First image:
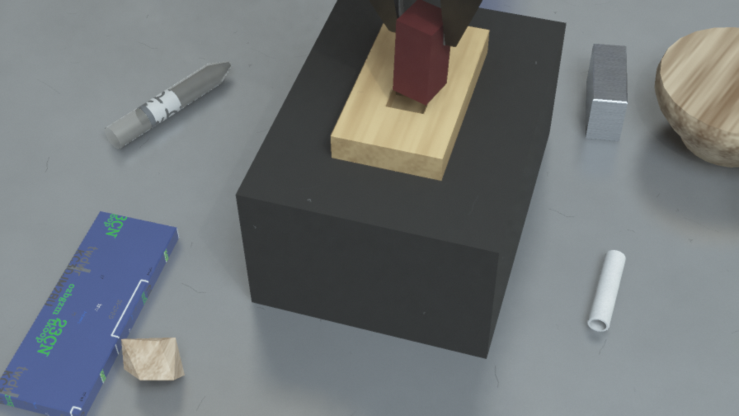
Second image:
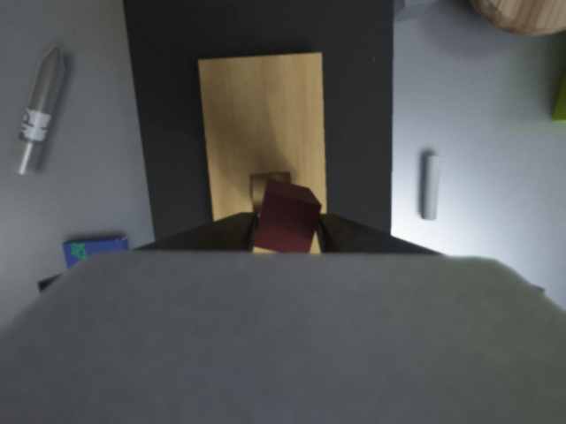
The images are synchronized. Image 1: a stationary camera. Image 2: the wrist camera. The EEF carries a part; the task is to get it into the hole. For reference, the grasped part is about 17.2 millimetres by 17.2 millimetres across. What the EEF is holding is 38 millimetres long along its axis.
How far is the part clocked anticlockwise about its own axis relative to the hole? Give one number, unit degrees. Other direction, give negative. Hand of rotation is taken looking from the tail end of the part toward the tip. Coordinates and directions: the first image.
-17
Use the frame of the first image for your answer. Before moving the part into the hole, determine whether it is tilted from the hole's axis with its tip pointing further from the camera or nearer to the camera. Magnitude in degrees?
Further, 1 degree
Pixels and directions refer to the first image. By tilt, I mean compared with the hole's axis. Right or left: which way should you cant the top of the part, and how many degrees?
Left, 2 degrees
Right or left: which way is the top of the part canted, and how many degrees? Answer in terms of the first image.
Right, 2 degrees
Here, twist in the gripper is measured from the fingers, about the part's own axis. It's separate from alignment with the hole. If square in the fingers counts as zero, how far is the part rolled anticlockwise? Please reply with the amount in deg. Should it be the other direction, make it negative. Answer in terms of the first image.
-13
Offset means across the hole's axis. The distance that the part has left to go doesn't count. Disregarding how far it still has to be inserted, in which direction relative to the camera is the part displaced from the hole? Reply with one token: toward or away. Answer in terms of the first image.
toward
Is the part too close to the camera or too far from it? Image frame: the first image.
Too close
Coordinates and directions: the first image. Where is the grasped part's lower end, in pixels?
(419, 86)
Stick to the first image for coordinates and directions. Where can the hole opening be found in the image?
(409, 96)
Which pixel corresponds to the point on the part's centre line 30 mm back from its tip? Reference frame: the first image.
(423, 33)
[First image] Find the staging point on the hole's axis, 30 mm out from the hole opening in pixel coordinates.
(410, 44)
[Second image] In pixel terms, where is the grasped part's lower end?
(283, 203)
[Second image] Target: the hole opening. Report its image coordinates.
(271, 193)
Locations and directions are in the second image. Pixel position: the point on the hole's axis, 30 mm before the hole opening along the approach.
(267, 206)
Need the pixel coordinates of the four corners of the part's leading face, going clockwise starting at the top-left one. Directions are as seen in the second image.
(267, 177), (309, 187), (298, 227), (258, 218)
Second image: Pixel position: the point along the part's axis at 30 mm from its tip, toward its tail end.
(286, 219)
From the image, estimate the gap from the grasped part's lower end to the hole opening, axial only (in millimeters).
9.6 mm
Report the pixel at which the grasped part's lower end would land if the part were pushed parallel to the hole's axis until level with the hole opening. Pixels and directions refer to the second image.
(283, 199)
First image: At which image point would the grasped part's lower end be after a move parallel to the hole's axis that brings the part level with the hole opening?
(419, 102)
